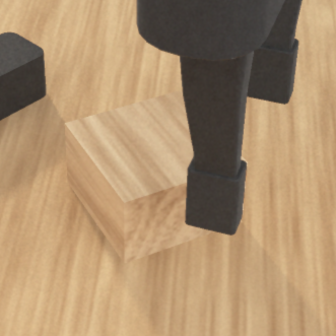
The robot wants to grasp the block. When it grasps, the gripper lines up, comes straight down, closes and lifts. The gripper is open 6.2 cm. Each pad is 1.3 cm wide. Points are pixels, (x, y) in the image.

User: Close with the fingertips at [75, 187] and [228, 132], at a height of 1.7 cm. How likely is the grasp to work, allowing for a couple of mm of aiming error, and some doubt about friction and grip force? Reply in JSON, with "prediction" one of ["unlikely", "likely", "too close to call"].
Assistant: {"prediction": "likely"}
